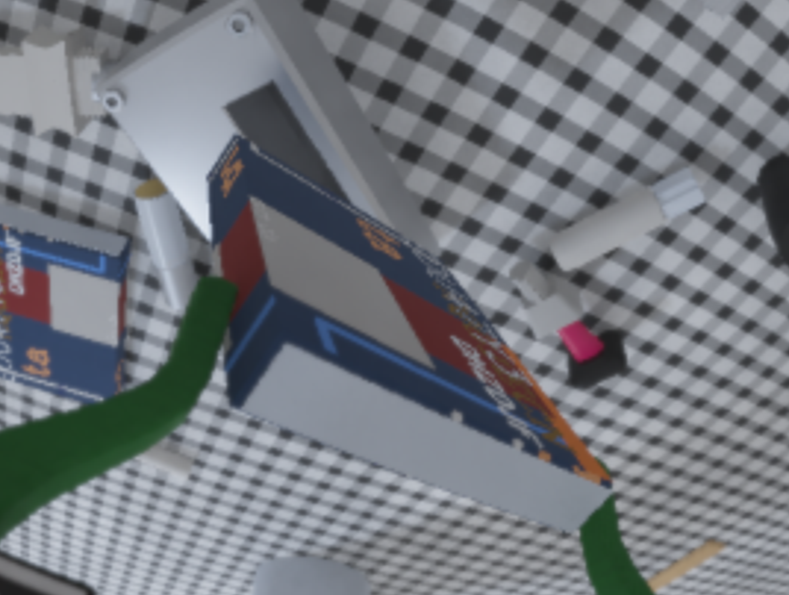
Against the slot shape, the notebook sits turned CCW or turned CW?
CCW
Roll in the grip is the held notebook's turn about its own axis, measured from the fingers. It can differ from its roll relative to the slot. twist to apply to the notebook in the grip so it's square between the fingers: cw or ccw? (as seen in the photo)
ccw
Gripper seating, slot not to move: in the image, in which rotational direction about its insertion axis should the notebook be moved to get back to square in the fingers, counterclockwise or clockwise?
Counterclockwise
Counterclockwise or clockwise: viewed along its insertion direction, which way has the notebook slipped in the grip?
It has slipped clockwise in the grip.
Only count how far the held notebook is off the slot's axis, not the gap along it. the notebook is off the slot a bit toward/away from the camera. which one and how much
toward, 5.0 mm
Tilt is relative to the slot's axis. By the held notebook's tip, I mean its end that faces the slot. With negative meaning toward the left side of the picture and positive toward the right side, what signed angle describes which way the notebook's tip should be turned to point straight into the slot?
+14.5°
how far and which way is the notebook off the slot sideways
5.6 mm right
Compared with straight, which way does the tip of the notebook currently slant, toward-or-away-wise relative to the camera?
Away from the camera
